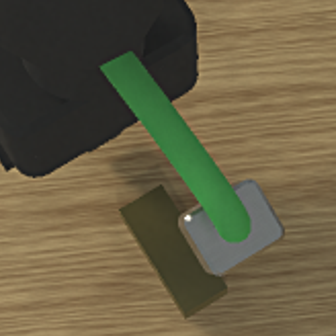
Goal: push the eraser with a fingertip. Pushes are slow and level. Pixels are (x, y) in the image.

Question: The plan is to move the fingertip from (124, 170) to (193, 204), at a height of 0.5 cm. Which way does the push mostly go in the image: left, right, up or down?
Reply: right

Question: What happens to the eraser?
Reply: It slides, and turns clockwise by about 20° (seen from above).
